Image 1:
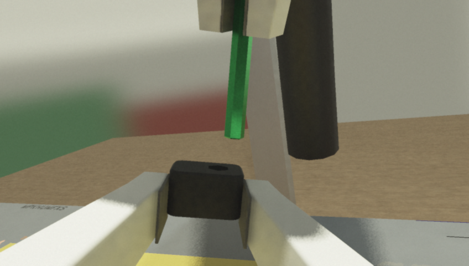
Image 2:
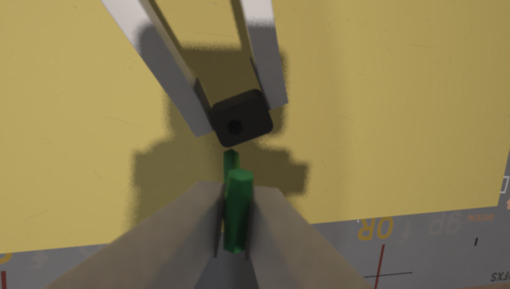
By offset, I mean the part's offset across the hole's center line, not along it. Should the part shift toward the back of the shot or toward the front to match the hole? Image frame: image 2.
Toward the front

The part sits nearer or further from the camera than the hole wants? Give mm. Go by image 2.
Further, 10 mm.

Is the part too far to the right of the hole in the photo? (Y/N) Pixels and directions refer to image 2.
N

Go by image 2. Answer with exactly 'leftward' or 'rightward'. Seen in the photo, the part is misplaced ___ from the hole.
leftward
